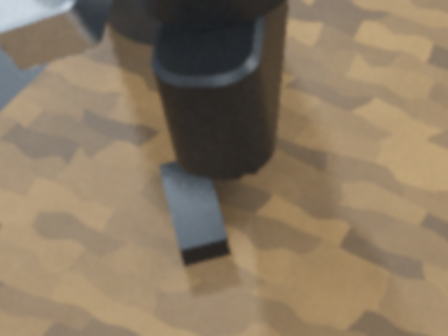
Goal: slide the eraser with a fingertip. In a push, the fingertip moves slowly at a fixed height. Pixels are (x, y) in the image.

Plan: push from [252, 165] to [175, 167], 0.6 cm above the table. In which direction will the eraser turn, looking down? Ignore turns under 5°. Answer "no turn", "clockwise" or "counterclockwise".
counterclockwise

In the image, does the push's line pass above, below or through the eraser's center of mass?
Above it

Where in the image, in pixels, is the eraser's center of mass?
[194, 208]

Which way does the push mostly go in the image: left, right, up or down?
left
